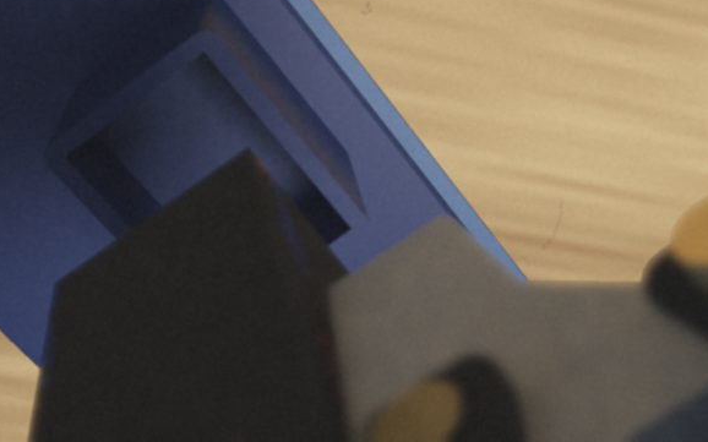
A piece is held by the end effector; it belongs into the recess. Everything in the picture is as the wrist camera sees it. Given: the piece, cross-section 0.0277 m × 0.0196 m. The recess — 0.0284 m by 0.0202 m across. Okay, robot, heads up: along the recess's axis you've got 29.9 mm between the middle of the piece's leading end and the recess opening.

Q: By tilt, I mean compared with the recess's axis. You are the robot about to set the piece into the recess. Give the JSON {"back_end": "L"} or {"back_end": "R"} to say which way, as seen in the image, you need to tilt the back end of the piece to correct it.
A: {"back_end": "L"}
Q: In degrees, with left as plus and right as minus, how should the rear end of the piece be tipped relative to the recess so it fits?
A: +5°
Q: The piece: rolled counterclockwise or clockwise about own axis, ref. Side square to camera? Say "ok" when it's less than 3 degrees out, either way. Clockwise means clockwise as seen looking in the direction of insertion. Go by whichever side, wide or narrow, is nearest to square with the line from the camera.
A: counterclockwise
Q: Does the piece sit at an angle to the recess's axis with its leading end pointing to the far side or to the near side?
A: near side
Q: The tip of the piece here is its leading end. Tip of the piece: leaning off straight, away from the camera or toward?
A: Toward
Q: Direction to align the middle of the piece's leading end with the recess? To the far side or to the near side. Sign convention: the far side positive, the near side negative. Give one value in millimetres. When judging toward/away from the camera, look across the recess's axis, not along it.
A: 1.1
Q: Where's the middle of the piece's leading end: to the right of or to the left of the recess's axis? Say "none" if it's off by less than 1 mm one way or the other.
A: right
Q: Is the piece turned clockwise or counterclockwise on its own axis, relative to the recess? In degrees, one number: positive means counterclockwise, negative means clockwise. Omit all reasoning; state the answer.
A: -2
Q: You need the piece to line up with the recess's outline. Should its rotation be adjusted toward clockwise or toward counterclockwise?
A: It should be adjusted toward counterclockwise.
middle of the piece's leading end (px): (248, 323)
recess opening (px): (212, 193)
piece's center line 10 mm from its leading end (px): (262, 397)
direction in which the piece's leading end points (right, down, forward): [-0.19, -0.32, 0.93]
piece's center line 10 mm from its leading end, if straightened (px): (251, 394)
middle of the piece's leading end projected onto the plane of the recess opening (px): (244, 184)
